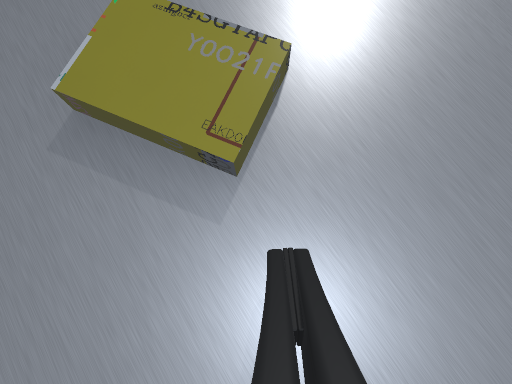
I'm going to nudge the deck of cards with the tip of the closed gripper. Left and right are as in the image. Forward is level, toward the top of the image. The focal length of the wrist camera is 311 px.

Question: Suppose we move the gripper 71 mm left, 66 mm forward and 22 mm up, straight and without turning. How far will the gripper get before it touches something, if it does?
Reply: All the way
